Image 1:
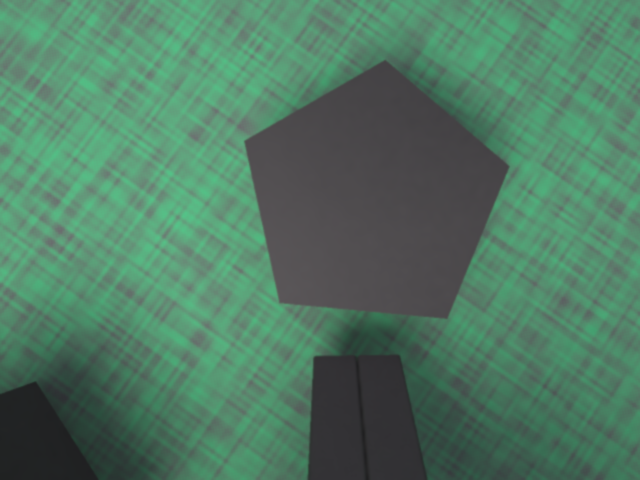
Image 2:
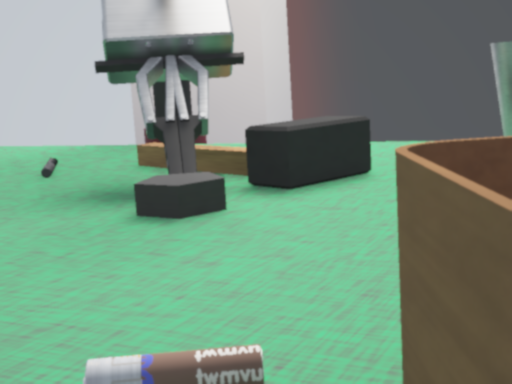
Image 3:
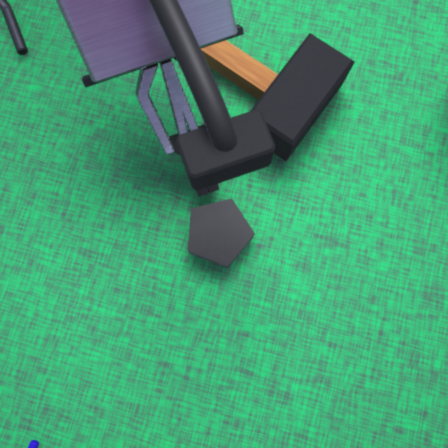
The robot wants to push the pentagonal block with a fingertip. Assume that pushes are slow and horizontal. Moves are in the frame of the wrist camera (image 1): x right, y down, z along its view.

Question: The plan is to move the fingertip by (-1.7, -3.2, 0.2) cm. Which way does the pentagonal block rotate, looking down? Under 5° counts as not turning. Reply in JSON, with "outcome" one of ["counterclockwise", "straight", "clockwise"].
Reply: {"outcome": "clockwise"}

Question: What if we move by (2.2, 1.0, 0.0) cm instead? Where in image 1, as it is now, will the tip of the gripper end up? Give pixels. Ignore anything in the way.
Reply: (447, 420)

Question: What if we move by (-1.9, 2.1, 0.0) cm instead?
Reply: (273, 466)
